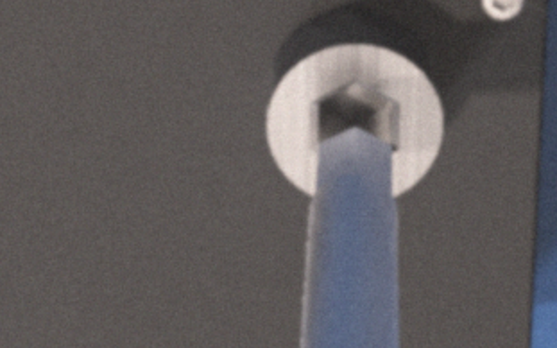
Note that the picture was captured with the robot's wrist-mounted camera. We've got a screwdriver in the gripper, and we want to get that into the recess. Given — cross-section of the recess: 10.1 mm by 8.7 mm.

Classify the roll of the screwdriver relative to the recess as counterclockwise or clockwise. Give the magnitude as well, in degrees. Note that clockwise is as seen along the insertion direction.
clockwise, 1°
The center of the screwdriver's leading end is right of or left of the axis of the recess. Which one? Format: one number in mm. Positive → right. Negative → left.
0
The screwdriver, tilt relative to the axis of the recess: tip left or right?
right
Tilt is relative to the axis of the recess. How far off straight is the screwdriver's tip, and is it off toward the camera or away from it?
8°, toward the camera
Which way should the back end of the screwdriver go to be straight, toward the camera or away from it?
Toward the camera, by 8°.
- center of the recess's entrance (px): [354, 126]
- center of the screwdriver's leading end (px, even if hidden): [354, 159]
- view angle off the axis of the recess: 25°
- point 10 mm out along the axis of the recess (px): [357, 163]
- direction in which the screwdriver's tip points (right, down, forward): [0.04, -0.45, 0.89]
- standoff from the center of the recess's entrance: 9 mm
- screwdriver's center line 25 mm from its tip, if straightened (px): [361, 269]
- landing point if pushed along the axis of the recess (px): [353, 126]
